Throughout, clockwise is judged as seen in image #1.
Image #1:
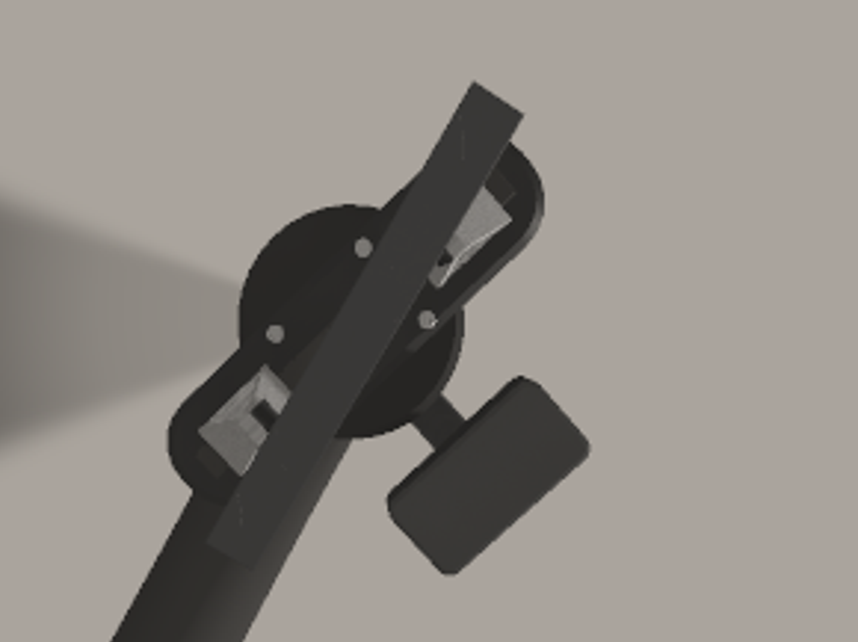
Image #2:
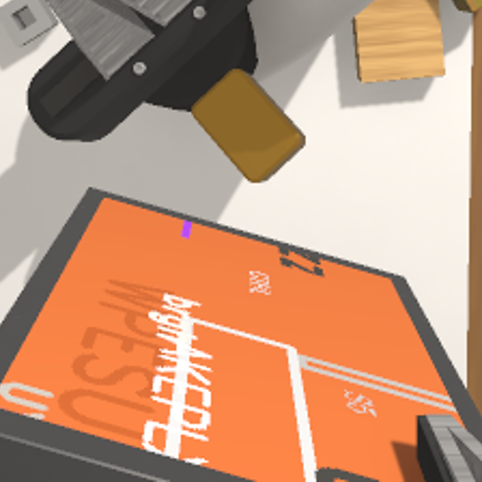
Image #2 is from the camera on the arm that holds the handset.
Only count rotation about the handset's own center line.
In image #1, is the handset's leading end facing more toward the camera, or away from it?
toward

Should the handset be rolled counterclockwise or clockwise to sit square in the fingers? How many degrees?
clockwise, 16°
